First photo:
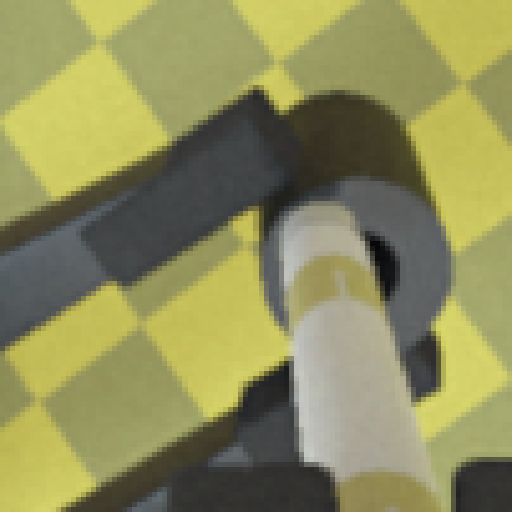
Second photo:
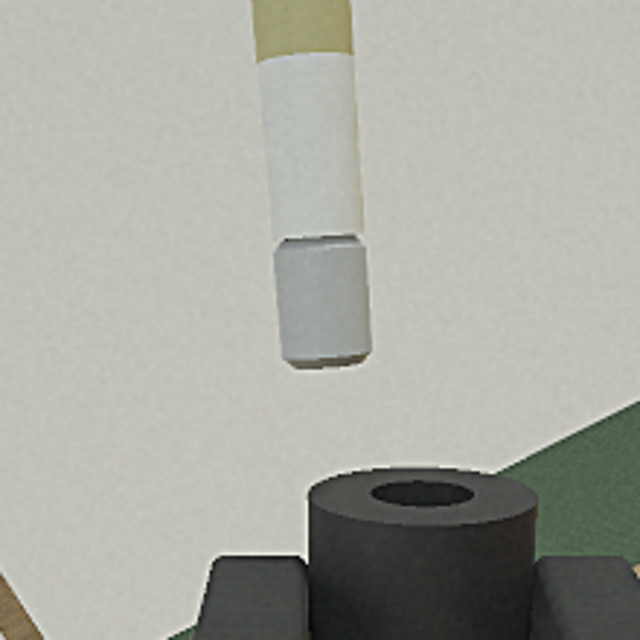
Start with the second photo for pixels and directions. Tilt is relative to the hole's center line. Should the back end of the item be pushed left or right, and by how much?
Right, 4°
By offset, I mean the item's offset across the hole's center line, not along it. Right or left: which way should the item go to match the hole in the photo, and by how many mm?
Right, 8.9 mm
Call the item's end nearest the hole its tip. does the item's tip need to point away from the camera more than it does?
yes
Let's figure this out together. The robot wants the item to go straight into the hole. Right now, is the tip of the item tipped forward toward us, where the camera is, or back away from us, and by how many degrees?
Forward toward us, 2 degrees.
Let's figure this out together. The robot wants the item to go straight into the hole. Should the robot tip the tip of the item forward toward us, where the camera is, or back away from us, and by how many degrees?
Back away from us, 2 degrees.
